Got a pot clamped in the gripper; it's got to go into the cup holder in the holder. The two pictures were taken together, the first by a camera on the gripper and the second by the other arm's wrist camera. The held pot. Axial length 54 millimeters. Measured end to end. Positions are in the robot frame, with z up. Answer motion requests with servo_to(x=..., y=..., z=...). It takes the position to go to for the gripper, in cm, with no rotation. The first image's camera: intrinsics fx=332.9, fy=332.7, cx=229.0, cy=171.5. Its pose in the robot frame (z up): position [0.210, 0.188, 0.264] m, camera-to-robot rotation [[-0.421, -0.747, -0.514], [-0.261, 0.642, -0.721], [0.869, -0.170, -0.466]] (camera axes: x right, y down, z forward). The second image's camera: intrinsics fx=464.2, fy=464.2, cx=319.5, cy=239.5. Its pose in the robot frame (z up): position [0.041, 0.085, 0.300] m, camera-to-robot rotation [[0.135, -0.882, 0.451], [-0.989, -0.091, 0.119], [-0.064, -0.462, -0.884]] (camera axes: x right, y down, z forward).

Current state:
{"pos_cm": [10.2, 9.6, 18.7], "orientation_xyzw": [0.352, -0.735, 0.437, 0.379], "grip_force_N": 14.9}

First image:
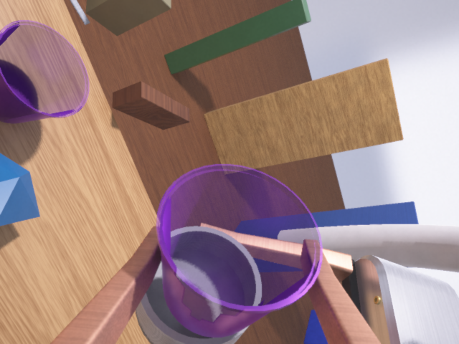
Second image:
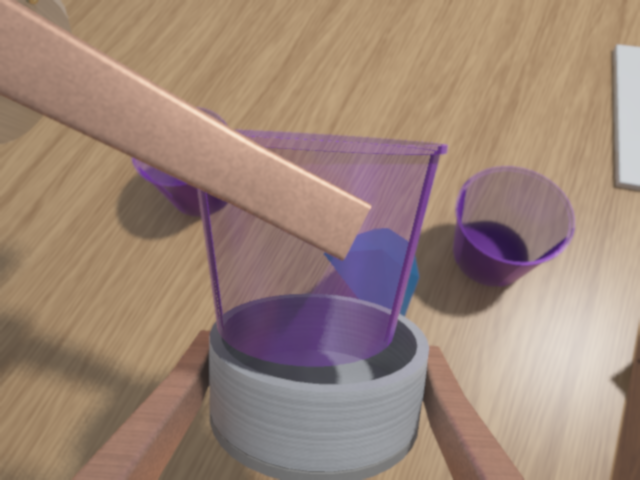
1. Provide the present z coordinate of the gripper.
18.7
